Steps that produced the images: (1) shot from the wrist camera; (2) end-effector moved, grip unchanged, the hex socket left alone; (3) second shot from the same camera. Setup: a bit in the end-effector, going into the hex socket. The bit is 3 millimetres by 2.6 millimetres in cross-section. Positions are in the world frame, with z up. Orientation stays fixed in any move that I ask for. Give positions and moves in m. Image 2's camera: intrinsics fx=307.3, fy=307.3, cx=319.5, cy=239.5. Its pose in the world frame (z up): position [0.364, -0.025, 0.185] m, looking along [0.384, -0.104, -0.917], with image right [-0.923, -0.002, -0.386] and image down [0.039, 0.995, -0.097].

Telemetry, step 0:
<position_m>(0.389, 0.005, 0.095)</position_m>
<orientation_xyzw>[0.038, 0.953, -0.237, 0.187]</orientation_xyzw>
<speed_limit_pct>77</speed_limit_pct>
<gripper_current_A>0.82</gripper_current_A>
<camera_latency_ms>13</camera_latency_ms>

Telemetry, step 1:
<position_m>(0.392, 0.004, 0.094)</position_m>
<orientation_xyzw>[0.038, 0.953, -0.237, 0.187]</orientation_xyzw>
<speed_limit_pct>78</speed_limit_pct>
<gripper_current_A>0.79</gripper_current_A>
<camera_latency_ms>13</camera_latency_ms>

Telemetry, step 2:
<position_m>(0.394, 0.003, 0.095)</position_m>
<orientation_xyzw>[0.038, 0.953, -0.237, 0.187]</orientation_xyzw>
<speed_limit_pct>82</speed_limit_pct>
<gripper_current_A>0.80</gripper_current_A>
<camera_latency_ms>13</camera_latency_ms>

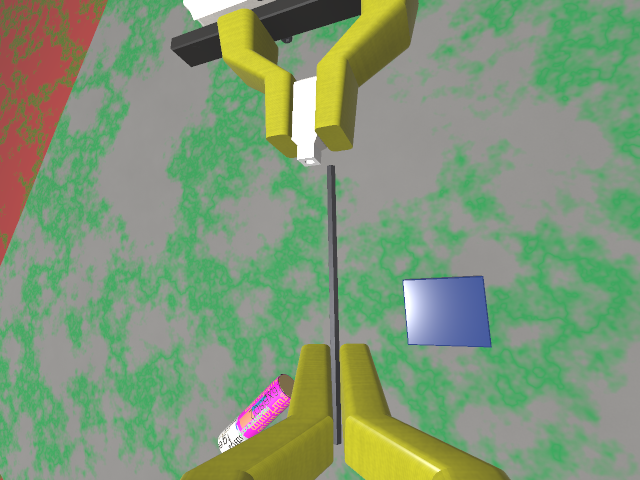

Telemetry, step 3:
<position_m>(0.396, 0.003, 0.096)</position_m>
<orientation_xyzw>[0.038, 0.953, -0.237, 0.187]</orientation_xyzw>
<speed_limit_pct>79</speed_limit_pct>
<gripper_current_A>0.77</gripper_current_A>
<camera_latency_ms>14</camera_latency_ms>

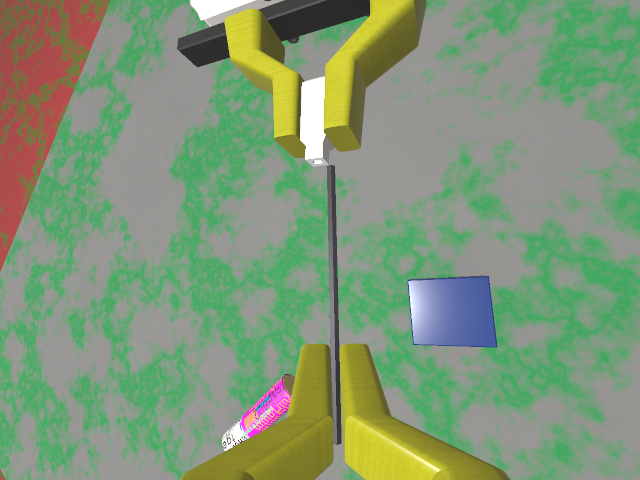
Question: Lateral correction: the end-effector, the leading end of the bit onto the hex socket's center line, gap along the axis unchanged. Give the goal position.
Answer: (0.401, 0.003, 0.095)
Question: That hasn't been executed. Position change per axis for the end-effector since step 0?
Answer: (0.007, -0.002, 0.001)
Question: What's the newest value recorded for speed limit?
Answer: 79%
